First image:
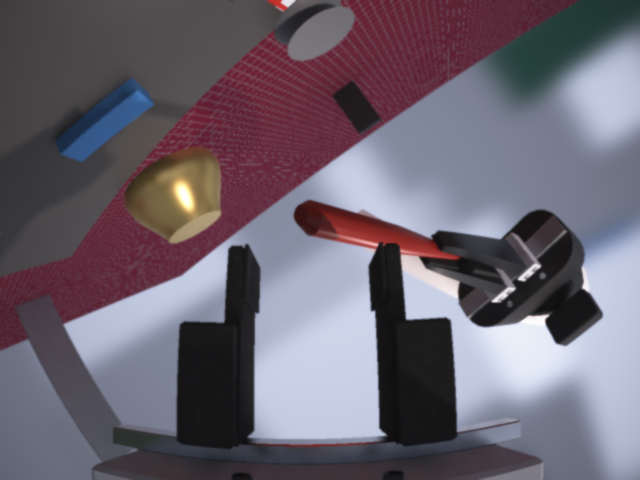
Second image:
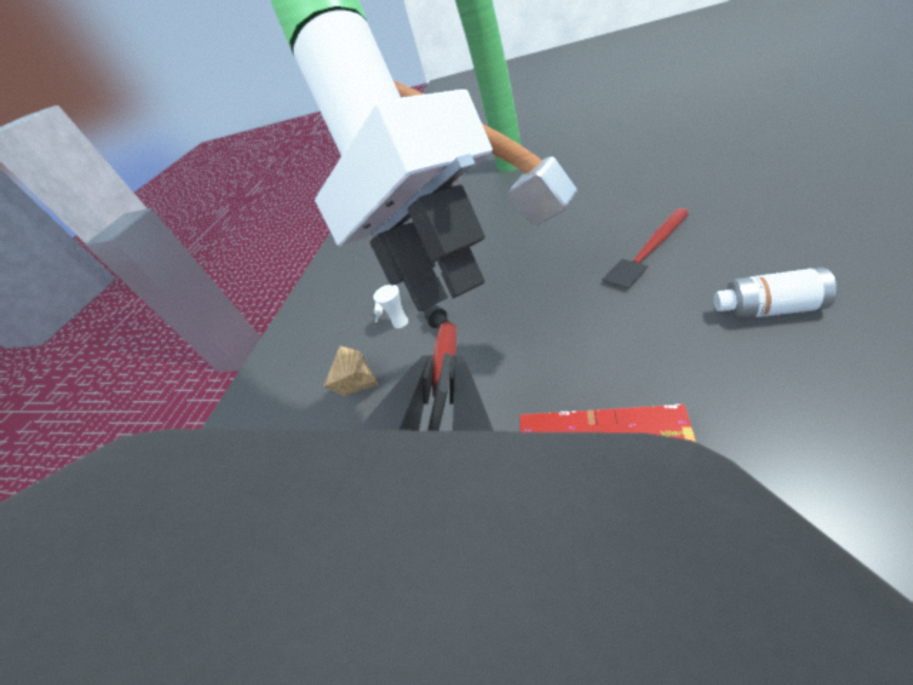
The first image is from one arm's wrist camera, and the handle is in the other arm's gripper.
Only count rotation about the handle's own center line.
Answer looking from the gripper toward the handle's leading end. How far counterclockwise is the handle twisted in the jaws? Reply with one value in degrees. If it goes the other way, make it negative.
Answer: -12
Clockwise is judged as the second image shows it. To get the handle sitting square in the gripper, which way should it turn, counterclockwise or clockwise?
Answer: counterclockwise
